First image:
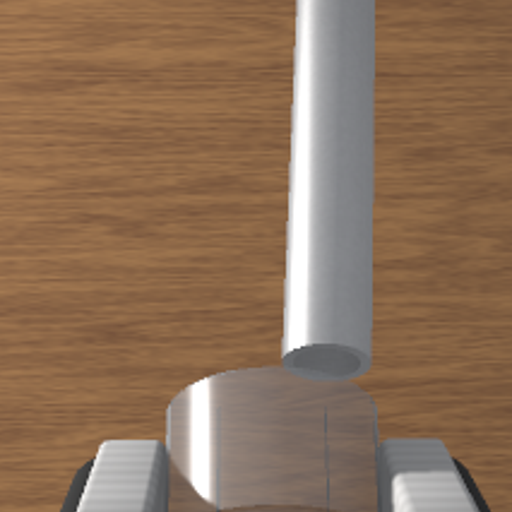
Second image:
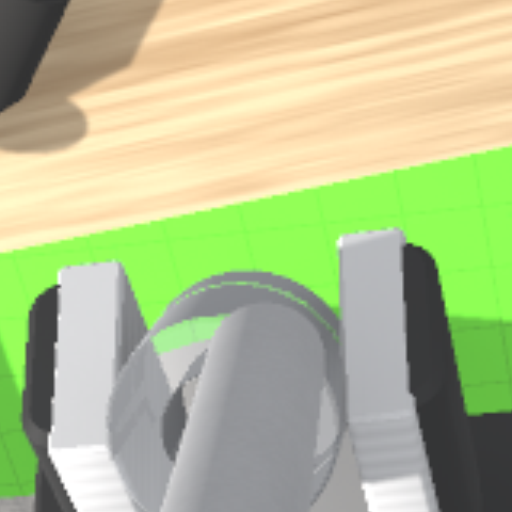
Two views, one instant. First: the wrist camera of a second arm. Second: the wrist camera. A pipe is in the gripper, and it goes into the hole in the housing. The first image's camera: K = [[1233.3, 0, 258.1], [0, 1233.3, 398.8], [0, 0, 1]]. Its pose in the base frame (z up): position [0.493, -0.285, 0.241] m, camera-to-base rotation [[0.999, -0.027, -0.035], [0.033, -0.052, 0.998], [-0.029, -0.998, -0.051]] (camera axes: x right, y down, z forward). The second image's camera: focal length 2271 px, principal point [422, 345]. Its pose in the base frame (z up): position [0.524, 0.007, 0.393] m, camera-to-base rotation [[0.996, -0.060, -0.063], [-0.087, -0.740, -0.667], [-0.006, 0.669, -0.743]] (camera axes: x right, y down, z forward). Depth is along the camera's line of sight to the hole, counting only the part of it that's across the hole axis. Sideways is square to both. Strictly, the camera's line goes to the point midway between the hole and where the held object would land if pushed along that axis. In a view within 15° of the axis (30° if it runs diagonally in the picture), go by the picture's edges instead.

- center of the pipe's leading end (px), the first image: [326, 363]
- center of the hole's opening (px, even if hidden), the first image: [271, 413]
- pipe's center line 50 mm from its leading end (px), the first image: [335, 35]
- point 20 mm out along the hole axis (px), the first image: [269, 260]
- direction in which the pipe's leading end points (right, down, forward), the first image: [-0.04, 0.92, -0.39]
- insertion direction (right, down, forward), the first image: [0.01, 0.90, -0.43]
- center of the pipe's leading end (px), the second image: [266, 359]
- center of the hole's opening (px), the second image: [222, 431]
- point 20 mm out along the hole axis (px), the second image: [193, 490]
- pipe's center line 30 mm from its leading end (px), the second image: [246, 461]
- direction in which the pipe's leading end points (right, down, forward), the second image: [-0.01, -0.27, 0.96]
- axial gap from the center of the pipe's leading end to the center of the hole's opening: 11 mm
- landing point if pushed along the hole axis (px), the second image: [279, 332]
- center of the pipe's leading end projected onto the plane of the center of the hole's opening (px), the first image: [329, 446]

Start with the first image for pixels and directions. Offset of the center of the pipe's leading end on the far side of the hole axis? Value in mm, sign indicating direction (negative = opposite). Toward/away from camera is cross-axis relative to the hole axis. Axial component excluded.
10

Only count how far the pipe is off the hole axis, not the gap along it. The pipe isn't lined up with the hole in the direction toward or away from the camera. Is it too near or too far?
Too far

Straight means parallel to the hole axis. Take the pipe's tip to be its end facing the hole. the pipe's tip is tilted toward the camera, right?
no

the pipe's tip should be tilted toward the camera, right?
yes

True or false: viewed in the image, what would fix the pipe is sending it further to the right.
False

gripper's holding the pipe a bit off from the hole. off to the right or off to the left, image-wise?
to the right

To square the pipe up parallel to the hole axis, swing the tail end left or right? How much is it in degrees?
left, 3.2°

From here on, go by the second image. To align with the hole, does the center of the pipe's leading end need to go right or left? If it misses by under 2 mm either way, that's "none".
none

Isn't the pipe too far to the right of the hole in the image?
Yes
